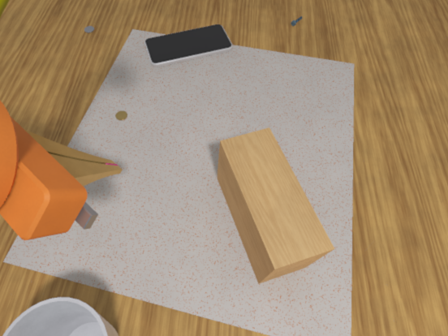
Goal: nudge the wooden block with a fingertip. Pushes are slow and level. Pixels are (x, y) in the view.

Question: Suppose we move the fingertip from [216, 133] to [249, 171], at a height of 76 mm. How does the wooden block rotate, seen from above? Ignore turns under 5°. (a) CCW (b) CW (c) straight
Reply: c
